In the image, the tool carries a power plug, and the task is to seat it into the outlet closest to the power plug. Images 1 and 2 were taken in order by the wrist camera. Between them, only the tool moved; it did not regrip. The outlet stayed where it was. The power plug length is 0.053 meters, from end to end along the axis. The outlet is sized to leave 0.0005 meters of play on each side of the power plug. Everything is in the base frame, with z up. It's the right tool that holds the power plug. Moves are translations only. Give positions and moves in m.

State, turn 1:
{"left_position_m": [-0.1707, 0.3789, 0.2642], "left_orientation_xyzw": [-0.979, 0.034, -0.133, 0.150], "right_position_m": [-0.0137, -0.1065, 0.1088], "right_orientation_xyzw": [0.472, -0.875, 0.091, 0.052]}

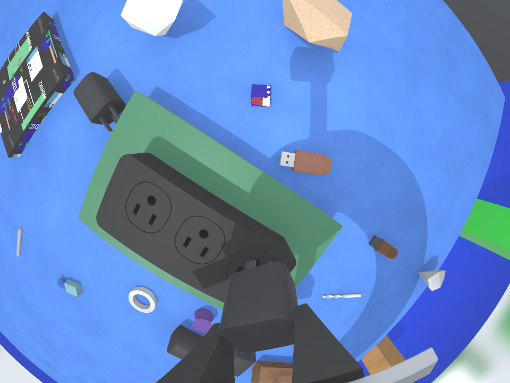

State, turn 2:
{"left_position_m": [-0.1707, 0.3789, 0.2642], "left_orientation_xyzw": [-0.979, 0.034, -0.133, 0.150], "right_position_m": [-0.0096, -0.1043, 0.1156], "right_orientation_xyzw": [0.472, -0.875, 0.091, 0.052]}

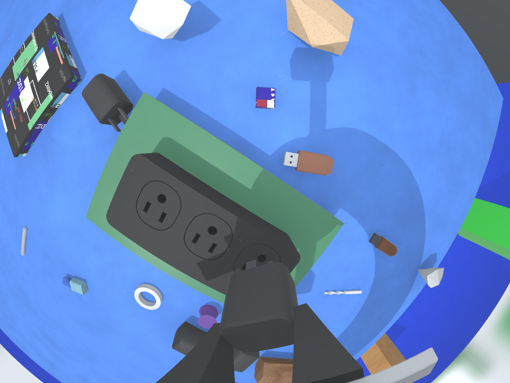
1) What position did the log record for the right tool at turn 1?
[-0.0137, -0.1065, 0.1088]

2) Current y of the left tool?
0.3789 m
